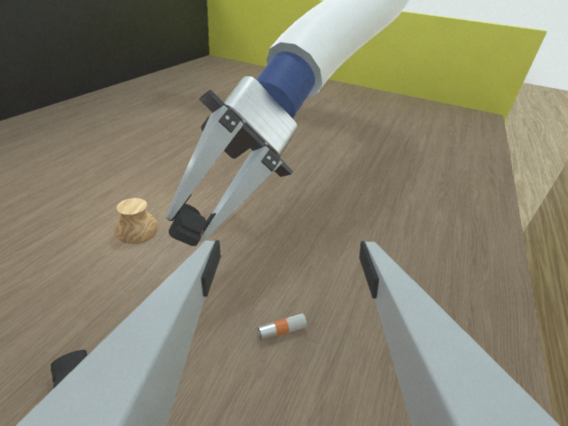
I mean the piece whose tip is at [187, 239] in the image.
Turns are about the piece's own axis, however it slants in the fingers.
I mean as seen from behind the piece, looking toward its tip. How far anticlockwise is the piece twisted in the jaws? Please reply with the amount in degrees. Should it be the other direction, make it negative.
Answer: -13
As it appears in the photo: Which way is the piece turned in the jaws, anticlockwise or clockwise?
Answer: Anticlockwise
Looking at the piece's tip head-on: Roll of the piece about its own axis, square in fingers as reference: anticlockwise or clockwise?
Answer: Anticlockwise
